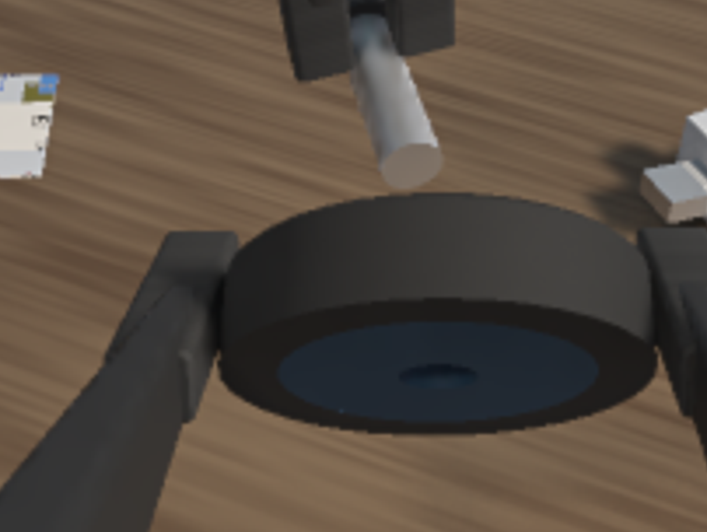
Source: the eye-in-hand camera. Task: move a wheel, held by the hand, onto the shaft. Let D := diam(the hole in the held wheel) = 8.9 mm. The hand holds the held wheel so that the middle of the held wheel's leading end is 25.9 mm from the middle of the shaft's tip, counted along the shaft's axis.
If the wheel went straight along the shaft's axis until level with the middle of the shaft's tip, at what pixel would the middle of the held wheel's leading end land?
[384, 129]

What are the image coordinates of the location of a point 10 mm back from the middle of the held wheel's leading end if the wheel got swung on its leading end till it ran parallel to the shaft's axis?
[462, 349]

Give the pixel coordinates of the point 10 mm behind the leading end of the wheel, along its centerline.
[438, 365]

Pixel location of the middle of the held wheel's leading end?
[438, 279]

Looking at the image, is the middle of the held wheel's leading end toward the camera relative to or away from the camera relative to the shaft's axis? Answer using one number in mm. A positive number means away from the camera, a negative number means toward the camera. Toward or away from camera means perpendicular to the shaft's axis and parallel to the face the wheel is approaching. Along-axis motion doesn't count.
-8.5

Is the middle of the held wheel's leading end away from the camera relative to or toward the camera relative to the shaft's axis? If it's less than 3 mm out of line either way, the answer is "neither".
toward

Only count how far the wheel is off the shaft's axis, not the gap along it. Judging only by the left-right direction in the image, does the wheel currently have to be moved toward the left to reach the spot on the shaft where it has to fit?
No

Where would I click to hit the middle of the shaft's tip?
[412, 166]

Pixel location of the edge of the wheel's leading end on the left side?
[235, 291]

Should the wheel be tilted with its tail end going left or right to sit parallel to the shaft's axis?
right

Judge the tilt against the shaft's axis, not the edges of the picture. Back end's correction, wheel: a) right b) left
a

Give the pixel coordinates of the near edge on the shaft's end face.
[405, 145]

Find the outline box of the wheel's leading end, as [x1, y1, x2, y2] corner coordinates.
[227, 189, 647, 348]

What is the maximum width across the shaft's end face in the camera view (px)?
63 px

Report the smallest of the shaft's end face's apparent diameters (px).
43 px

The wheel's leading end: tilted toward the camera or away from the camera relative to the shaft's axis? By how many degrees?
toward, 15°

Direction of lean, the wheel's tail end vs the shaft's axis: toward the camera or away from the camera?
away
